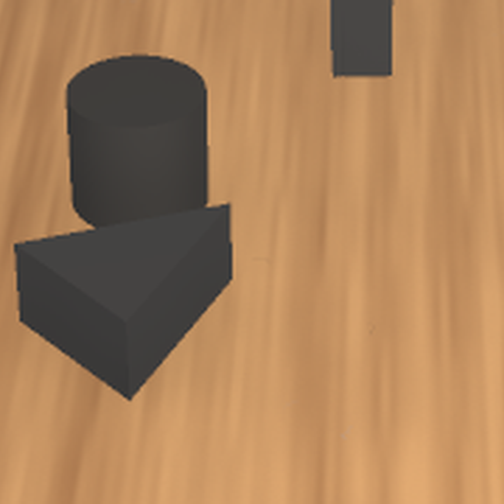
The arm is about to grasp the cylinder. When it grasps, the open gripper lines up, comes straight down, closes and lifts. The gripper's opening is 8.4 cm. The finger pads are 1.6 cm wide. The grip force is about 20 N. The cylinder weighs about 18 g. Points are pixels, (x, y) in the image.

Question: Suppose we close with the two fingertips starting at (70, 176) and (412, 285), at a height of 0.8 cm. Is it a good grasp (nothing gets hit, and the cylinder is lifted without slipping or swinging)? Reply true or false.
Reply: false
